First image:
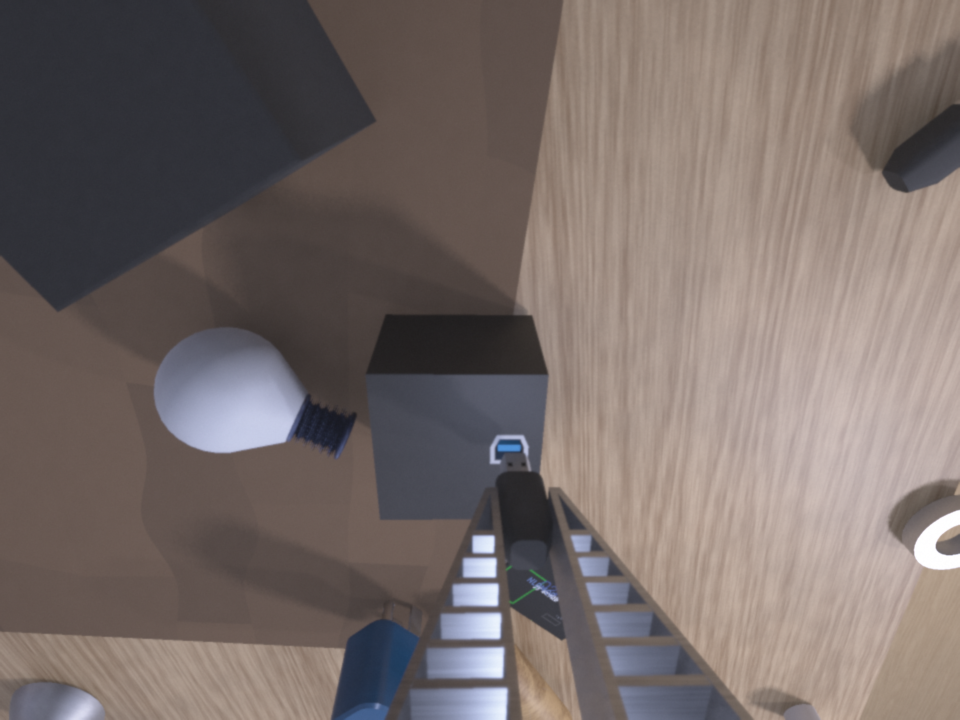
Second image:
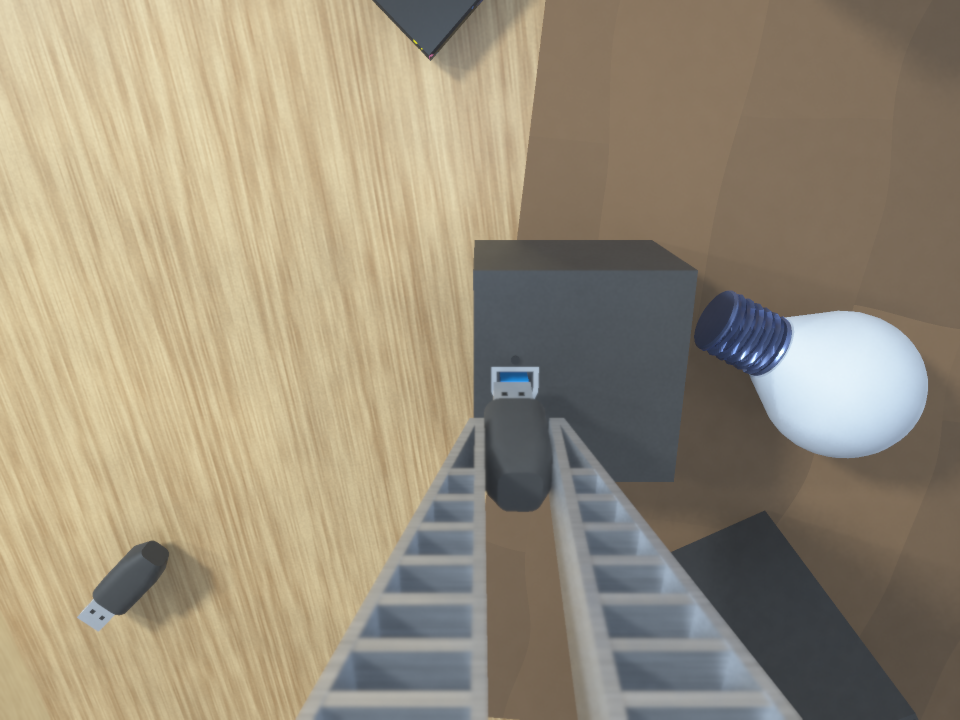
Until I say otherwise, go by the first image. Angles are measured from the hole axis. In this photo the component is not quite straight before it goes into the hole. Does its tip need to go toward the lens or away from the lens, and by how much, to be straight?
Toward the lens, 5°
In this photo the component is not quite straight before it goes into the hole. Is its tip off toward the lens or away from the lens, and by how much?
Away from the lens, 5°
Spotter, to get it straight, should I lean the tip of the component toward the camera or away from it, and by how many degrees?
Toward the camera, 5°
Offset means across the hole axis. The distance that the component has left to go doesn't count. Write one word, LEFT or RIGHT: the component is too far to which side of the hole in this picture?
RIGHT
